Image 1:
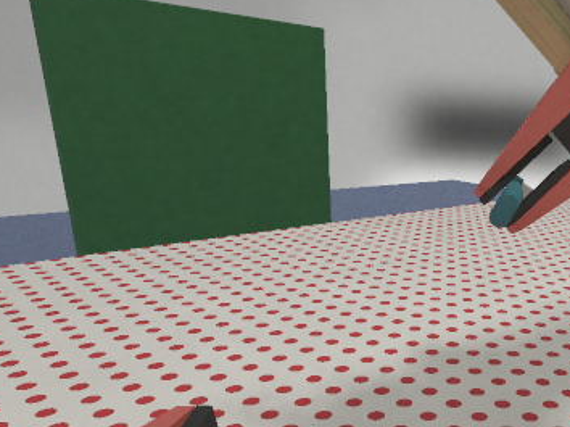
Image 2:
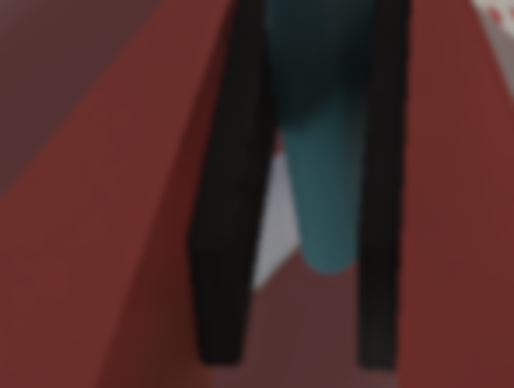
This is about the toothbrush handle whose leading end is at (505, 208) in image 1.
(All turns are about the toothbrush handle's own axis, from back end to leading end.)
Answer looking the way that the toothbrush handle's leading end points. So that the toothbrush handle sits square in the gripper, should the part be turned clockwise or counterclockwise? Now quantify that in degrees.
15° counterclockwise
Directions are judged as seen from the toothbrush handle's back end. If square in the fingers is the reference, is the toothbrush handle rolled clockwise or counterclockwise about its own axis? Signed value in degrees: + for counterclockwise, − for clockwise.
-15
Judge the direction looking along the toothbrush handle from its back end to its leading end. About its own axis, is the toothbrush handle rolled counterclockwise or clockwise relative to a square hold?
Clockwise
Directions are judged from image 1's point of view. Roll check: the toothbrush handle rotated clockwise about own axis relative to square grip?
No
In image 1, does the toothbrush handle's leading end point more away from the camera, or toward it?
Toward
